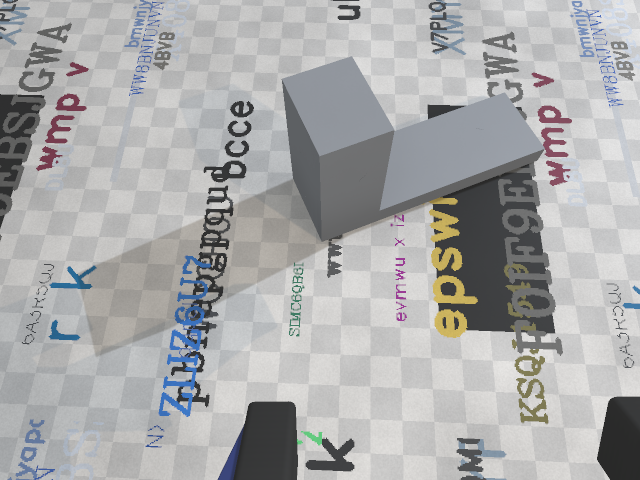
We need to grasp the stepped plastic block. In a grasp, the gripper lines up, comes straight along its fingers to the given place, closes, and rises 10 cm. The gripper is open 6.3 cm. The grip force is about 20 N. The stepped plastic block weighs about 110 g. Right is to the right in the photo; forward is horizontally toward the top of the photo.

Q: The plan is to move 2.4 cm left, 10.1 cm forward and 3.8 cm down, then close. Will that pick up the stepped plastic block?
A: No.
